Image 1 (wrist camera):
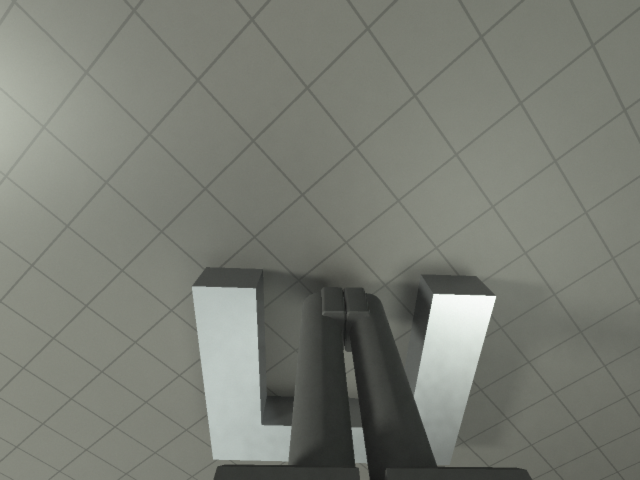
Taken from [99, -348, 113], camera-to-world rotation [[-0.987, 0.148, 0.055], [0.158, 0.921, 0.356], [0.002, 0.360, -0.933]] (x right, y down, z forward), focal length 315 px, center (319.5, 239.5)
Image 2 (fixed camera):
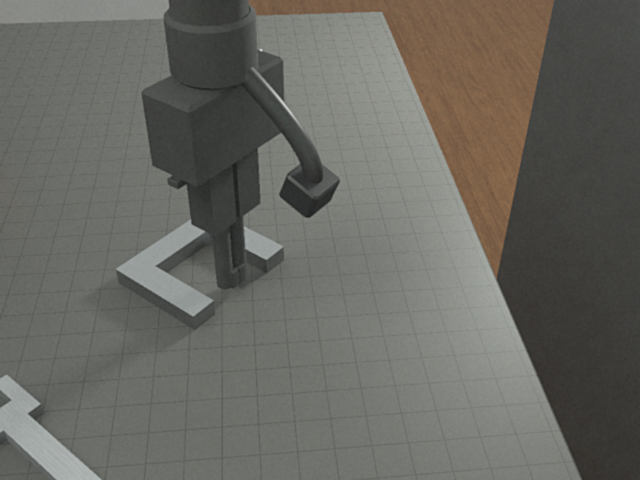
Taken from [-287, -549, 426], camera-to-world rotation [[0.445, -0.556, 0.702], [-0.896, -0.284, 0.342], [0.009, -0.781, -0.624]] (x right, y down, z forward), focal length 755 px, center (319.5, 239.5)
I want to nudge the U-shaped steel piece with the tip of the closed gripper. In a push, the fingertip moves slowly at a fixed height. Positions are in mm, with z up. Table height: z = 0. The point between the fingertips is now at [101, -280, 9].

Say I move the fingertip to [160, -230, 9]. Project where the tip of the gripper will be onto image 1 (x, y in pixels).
[226, 416]

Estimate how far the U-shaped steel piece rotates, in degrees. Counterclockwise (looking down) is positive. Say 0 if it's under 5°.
33
